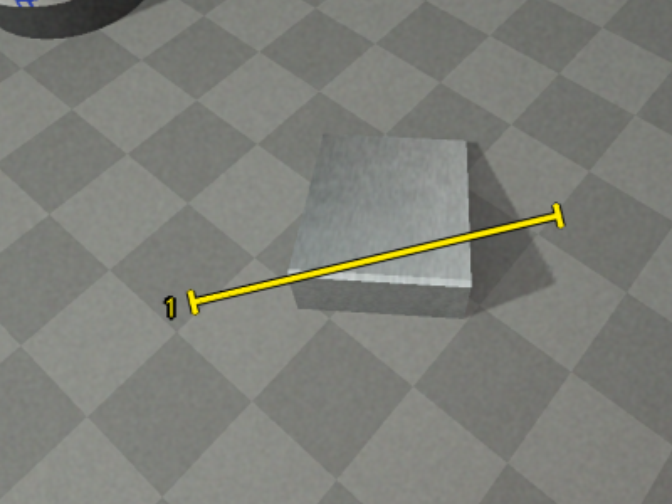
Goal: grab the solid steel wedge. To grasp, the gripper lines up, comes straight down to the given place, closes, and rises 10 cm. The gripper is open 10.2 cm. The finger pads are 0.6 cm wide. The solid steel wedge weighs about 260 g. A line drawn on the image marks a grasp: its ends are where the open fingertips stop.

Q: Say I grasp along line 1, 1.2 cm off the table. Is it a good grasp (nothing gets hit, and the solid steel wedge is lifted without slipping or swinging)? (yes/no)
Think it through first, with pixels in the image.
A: Open fingertips: (192, 302) and (558, 215)
Way in: clear.
The fingers overlap it by 0.9 cm from their tips.
Width at the pads: 5.0 cm
Once gripped, the pads press on it about 20° from head-on.
Weight: about 260 g
Center of mass: (385, 231), 1.2 cm horizontally from the middle of where it's gripped
The pads can hold that.
Answer: yes
